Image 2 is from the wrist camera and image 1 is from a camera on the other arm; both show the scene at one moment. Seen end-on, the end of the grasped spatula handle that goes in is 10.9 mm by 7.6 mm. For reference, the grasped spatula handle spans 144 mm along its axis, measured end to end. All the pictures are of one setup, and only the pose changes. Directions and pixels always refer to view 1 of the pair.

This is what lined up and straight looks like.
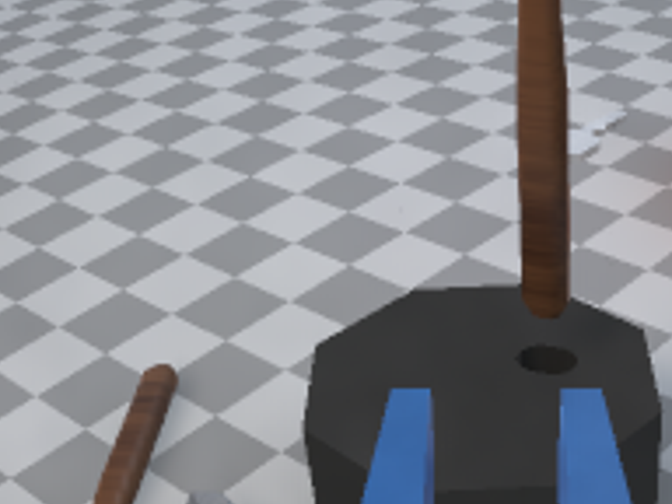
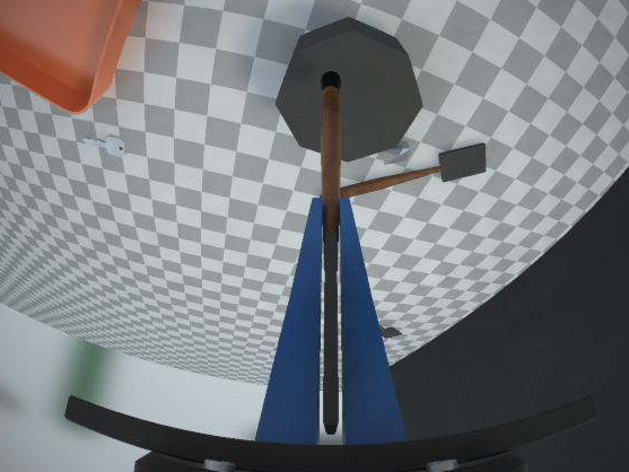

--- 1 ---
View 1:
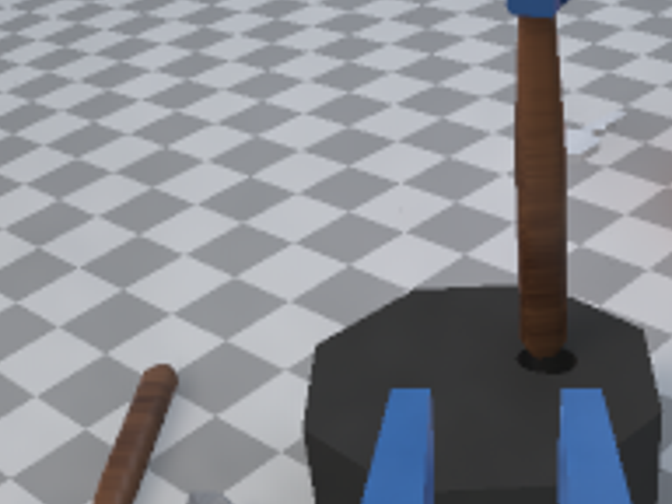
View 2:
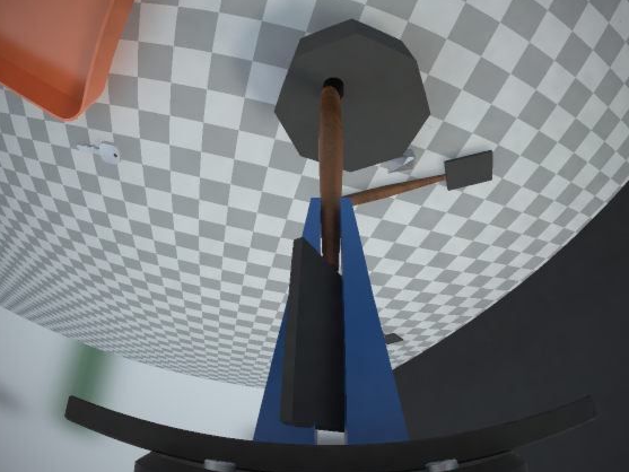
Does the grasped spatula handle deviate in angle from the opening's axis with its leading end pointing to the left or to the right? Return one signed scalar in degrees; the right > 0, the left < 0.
0
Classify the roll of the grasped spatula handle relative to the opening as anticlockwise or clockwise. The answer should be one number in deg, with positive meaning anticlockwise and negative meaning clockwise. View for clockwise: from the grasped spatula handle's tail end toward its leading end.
29
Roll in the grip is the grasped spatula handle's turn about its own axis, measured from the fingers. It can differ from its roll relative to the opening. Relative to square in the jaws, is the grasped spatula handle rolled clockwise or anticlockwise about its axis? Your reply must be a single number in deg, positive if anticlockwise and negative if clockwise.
29
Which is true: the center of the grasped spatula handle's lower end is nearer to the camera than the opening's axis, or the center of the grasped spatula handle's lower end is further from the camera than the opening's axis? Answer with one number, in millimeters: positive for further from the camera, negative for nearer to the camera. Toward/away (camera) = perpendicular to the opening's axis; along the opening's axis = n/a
2
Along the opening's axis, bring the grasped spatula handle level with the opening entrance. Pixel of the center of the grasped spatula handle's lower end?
[544, 355]

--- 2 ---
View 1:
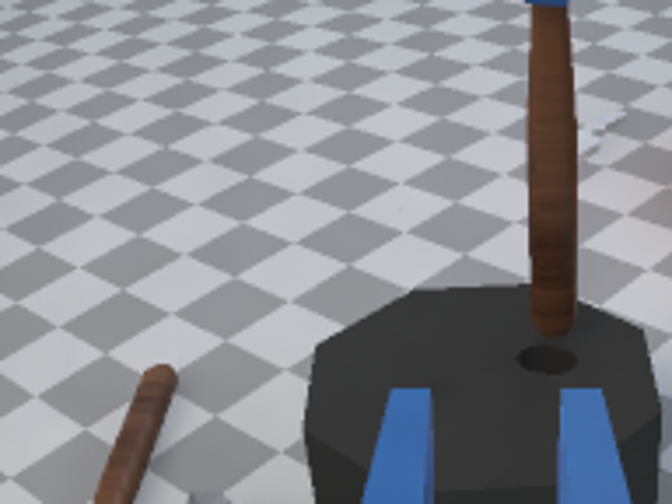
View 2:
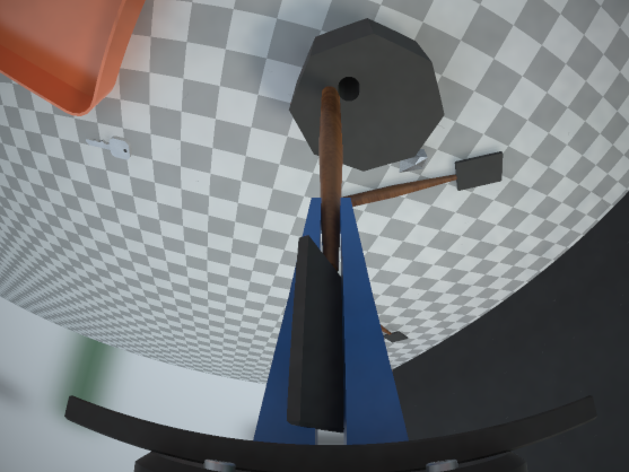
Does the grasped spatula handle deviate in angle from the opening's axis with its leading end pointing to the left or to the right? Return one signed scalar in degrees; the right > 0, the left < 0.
0
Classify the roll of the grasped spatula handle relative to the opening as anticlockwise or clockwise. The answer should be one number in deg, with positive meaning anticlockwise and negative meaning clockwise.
24
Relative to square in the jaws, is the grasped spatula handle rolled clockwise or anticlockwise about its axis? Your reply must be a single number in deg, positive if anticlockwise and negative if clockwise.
24
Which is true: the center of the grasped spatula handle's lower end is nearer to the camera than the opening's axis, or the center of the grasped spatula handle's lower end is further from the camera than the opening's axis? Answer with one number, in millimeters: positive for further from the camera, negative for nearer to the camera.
9
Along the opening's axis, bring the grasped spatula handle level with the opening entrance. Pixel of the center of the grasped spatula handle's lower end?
[554, 337]

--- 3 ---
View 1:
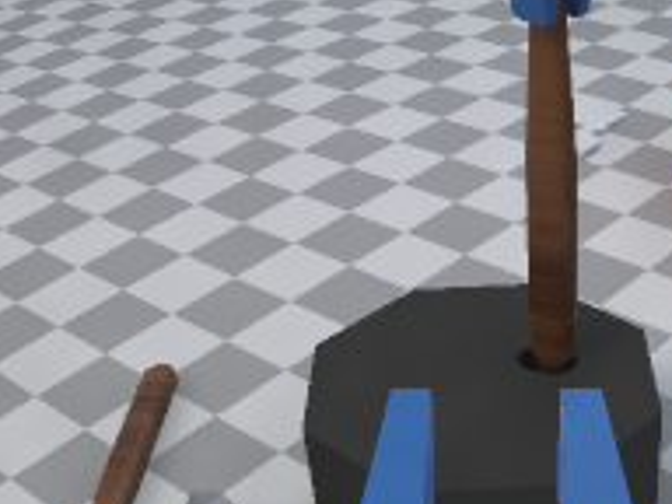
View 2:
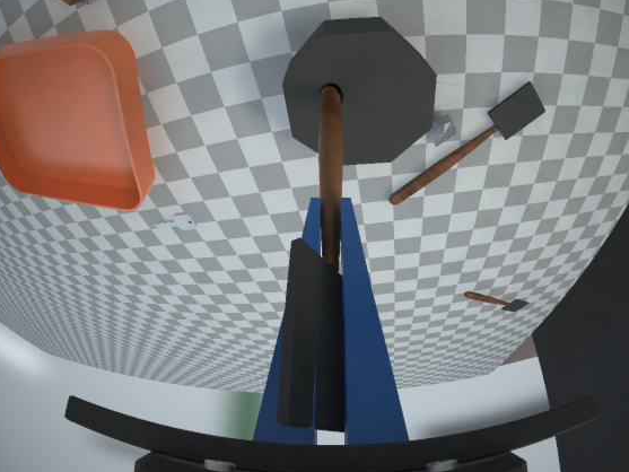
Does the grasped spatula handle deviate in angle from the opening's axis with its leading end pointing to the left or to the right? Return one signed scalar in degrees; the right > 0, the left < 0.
0
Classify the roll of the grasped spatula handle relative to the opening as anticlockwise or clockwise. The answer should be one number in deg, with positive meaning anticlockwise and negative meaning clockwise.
4
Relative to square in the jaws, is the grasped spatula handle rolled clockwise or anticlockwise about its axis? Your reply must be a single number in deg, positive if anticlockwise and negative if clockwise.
32
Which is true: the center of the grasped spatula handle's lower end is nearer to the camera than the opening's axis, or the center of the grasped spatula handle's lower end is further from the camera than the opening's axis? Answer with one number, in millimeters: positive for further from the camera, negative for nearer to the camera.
-1
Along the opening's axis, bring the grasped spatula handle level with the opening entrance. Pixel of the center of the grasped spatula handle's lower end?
[554, 361]

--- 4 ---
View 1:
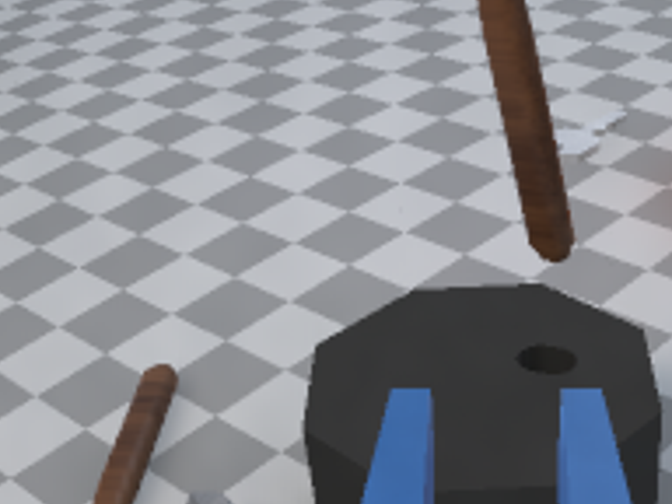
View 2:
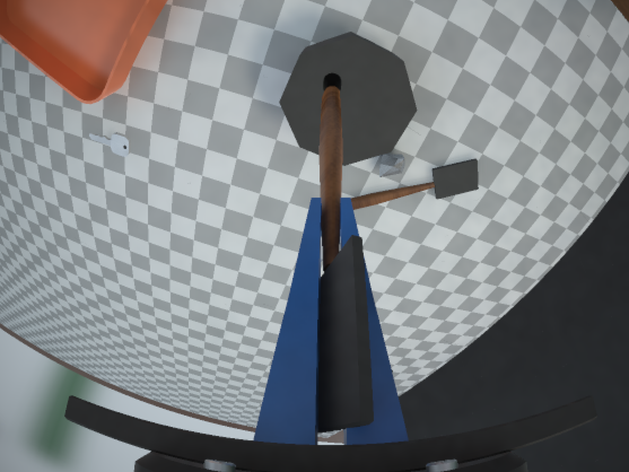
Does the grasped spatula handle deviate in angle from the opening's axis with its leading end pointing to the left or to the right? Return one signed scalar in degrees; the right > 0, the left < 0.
10
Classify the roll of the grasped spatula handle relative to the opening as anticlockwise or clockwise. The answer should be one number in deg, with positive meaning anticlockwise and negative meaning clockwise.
-20
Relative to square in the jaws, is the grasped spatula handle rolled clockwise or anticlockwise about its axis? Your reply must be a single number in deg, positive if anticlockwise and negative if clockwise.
-23
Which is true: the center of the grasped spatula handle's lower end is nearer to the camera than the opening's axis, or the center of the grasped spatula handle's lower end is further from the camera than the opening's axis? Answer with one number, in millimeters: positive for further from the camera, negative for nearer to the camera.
0
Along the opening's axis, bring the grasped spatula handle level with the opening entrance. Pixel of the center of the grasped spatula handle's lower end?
[556, 359]
